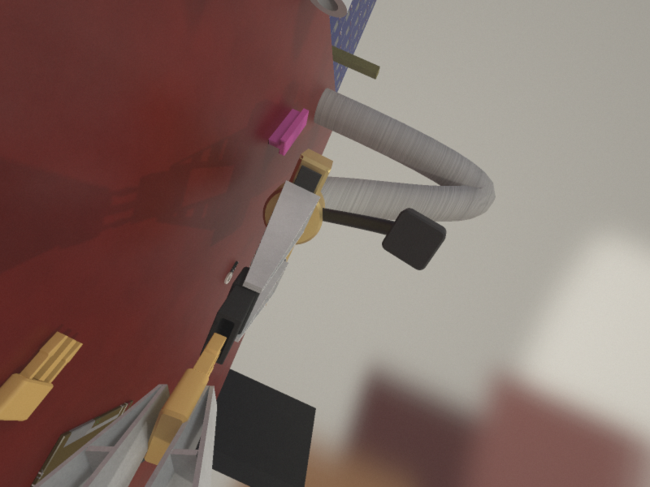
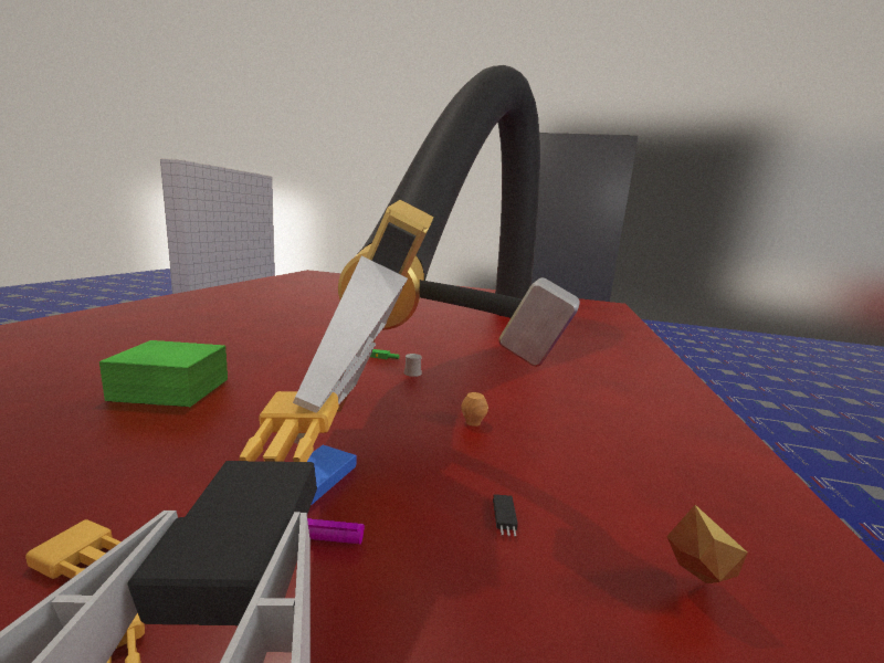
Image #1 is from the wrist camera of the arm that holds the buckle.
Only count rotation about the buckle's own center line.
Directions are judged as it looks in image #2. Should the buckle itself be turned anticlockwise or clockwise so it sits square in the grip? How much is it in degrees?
clockwise, 26 degrees

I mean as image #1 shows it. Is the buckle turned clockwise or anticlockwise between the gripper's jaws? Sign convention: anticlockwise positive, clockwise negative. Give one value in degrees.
-26

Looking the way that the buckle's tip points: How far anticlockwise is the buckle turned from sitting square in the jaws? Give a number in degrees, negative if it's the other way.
-26
